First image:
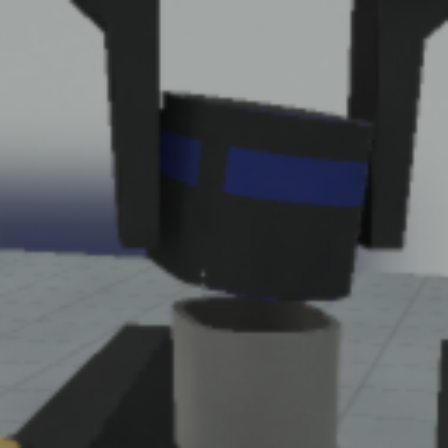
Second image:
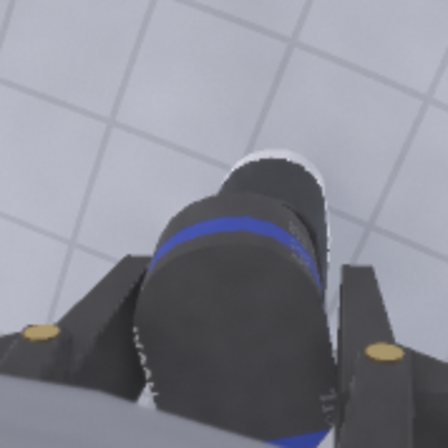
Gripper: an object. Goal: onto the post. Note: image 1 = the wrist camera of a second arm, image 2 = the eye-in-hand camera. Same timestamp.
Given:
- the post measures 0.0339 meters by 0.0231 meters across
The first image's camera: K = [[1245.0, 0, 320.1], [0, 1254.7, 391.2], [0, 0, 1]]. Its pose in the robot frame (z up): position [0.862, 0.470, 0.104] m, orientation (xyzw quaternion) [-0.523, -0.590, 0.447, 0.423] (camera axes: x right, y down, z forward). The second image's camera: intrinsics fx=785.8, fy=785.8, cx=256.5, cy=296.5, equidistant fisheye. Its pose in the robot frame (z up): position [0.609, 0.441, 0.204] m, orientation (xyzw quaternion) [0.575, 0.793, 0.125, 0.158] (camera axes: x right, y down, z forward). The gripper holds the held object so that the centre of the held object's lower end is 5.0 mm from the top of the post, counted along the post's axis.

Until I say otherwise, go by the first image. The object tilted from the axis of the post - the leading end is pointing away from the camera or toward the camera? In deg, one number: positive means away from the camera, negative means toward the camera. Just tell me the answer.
1

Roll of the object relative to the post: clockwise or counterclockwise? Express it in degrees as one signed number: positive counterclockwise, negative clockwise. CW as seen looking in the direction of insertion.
5

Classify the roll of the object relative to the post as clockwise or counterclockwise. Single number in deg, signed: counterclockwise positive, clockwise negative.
5

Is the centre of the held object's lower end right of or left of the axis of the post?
Left

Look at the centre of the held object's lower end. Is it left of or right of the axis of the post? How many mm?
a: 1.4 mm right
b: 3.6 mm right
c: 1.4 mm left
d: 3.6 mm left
c

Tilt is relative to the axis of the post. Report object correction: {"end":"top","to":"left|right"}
{"end":"top","to":"left"}

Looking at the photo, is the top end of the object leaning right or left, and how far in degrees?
Right, 6°

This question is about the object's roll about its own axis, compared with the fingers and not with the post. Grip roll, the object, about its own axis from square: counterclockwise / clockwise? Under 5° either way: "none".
Counterclockwise

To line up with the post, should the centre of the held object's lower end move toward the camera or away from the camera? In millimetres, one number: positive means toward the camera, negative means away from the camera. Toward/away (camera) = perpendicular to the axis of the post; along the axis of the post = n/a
7.2
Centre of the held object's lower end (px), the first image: (246, 274)
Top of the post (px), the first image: (254, 313)
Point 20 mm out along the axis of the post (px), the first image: (256, 183)
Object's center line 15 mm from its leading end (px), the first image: (257, 180)
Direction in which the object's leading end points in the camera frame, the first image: [-0.14, 0.96, 0.24]
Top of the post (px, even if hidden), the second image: (247, 321)
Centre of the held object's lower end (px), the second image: (242, 296)
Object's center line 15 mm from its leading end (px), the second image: (240, 333)
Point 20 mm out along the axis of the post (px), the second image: (233, 370)
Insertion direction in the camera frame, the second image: [0.11, -0.38, 0.92]
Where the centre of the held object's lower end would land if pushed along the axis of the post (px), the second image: (245, 286)
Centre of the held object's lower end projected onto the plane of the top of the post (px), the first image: (245, 305)

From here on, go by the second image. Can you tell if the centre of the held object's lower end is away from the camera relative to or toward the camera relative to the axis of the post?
Toward

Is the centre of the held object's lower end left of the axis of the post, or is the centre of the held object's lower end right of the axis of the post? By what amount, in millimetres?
2.3 mm left

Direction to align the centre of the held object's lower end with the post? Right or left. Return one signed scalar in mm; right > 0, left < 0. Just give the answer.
2.3
